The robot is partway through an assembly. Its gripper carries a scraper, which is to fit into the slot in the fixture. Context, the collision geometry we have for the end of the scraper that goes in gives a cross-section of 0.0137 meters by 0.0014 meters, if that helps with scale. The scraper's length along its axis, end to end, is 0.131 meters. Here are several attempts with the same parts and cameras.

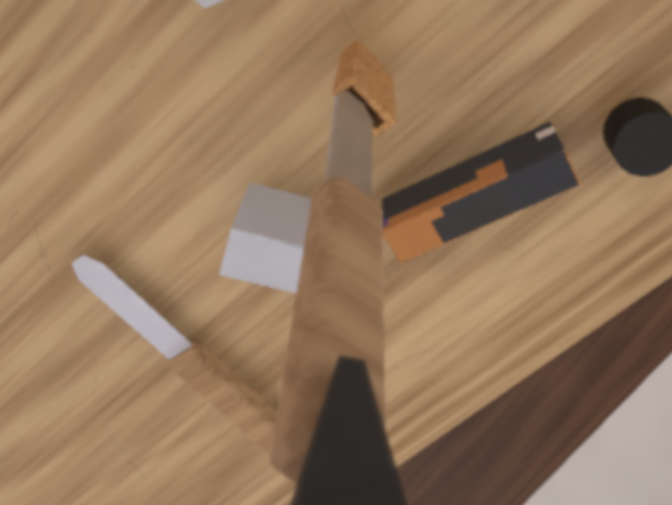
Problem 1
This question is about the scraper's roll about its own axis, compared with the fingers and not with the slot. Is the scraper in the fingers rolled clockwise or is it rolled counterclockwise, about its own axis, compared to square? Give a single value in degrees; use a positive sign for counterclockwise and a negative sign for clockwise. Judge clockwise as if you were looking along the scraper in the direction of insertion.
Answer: -28
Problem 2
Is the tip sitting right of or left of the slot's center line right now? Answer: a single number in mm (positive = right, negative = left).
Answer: -3
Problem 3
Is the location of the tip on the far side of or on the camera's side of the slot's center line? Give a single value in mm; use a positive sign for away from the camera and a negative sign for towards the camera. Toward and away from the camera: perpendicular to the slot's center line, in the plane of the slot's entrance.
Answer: -3
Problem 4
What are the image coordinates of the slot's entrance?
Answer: [363, 107]
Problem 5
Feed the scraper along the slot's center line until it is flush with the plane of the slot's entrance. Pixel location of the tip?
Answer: [355, 96]
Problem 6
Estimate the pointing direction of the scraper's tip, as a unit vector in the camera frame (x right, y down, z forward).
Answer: [-0.07, -0.44, 0.90]

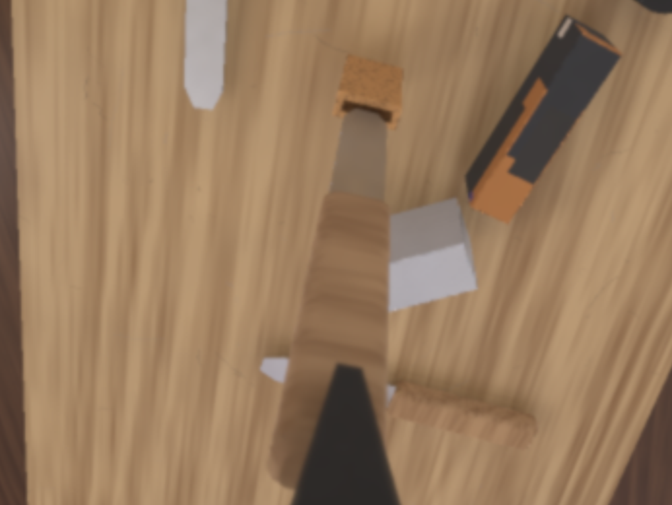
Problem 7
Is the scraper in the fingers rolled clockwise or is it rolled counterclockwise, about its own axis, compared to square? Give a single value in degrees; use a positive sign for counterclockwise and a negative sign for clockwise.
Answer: 0
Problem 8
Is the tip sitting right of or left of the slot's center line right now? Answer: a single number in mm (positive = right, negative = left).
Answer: 0
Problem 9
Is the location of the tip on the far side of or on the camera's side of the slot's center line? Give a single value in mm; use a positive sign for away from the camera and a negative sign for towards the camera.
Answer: 0
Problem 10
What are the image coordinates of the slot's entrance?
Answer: [367, 111]
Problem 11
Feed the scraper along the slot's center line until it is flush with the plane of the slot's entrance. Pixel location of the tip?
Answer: [366, 111]
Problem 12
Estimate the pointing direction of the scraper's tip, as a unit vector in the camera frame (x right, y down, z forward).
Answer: [-0.04, -0.41, 0.91]
